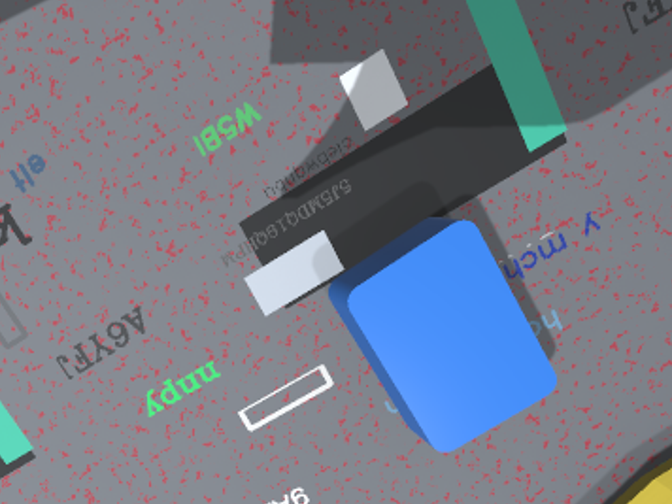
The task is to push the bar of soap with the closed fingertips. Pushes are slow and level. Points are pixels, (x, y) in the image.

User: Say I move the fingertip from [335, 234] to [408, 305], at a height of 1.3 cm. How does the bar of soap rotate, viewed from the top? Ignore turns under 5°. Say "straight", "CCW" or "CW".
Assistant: straight
